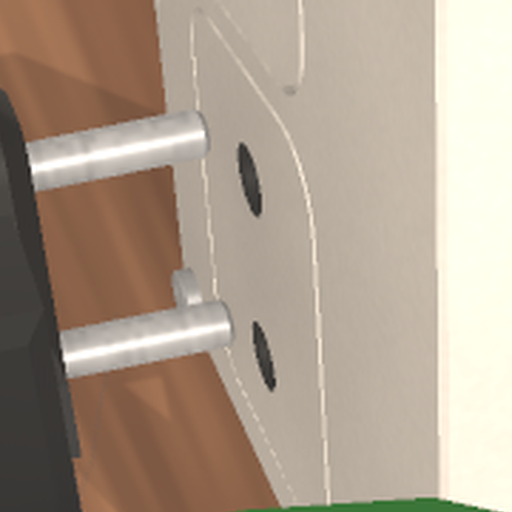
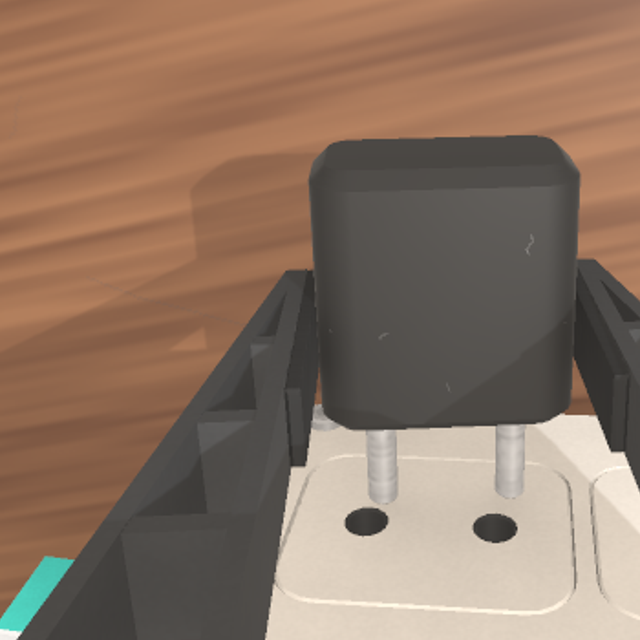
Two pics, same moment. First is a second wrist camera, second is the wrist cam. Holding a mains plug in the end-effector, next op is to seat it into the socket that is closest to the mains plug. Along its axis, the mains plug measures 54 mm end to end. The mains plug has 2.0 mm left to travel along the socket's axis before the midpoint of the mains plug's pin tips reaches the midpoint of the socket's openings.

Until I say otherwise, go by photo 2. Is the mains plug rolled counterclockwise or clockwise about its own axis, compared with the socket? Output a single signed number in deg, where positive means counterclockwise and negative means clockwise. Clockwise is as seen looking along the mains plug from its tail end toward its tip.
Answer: 8.5

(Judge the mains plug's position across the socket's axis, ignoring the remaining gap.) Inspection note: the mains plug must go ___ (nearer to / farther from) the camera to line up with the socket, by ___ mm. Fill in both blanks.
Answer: Nearer to, 4.3 mm

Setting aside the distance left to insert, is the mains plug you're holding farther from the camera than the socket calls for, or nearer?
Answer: Farther

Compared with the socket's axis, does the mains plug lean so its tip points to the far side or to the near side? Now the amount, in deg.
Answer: 0.1 deg to the far side
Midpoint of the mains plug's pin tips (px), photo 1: (217, 229)
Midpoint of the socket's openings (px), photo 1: (256, 271)
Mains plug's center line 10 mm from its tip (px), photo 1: (108, 251)
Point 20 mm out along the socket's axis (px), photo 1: (33, 316)
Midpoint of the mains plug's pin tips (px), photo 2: (446, 494)
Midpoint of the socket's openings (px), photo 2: (430, 524)
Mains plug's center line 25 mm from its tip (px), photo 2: (445, 346)
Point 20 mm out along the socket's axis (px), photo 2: (427, 405)
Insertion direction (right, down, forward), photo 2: [0.01, 0.94, 0.33]
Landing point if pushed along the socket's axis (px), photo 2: (446, 505)
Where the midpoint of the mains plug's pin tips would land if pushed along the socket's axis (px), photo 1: (239, 224)
